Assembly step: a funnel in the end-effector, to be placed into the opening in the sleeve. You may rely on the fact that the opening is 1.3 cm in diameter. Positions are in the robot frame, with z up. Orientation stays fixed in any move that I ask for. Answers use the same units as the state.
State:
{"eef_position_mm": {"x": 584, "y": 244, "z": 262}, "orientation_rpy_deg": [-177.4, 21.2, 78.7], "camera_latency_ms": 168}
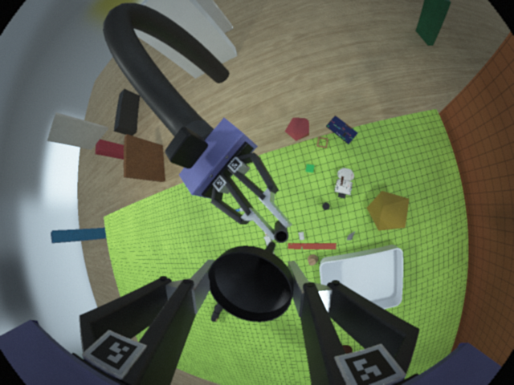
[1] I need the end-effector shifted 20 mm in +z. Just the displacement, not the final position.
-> {"x": 0, "y": 0, "z": 20}
